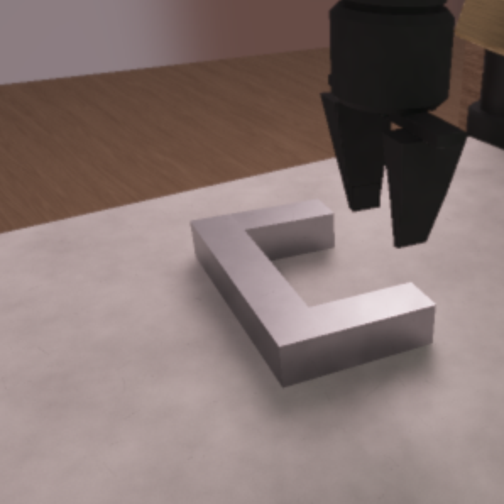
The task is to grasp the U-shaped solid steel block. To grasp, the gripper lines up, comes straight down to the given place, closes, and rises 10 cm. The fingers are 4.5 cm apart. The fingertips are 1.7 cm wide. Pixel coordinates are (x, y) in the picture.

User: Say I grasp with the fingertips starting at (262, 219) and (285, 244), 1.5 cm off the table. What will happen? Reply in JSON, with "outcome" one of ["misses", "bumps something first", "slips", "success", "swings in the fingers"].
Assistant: {"outcome": "slips"}
